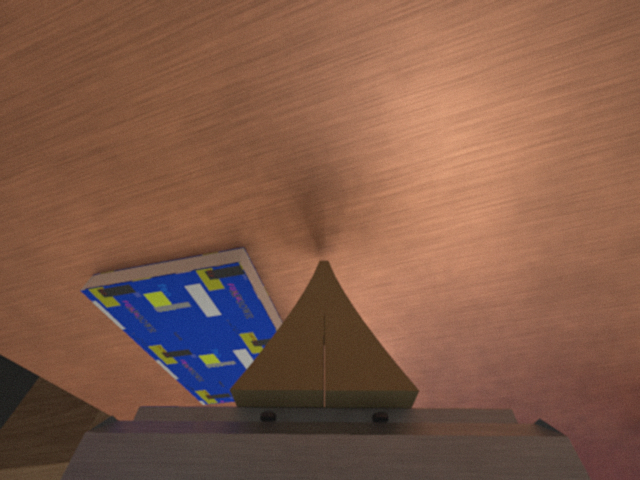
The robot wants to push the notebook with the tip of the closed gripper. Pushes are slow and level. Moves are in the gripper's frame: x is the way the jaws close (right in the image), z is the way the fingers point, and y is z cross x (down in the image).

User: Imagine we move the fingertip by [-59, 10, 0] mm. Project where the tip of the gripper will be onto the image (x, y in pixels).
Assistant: [214, 276]

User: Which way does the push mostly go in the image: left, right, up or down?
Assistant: left

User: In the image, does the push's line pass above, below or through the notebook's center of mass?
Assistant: Above it

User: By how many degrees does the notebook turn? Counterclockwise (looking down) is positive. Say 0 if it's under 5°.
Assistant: 13
